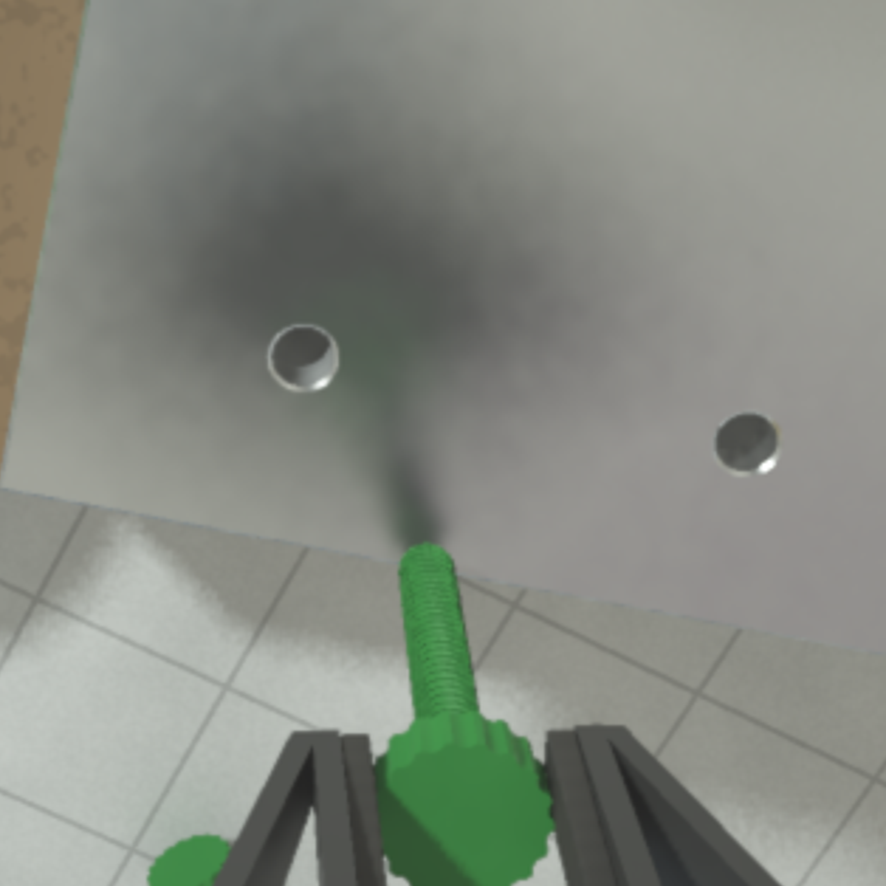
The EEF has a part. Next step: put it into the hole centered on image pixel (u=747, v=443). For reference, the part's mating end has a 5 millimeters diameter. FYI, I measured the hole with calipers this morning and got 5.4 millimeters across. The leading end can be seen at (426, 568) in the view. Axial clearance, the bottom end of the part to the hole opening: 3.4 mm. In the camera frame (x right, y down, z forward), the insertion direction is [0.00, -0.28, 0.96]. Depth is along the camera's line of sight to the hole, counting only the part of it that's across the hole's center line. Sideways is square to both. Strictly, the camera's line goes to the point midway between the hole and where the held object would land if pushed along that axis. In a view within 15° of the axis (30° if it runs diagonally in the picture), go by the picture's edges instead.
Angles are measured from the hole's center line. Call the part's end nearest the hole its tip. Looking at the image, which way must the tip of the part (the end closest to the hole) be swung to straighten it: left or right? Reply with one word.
left
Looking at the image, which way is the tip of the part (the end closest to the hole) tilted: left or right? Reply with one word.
right
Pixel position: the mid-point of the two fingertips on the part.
(456, 757)
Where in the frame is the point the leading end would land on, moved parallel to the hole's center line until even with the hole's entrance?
(422, 551)
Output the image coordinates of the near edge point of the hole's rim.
(735, 417)
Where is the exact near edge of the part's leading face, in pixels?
(414, 544)
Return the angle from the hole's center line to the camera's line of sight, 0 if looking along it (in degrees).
27
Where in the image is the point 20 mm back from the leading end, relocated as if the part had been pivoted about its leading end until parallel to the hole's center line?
(454, 683)
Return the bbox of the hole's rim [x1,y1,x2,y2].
[716, 414, 778, 472]
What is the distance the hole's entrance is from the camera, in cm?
16.3 cm
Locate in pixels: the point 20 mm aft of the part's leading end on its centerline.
(442, 681)
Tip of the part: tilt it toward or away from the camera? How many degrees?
Toward, 2°
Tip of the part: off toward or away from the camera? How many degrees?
Away, 2°
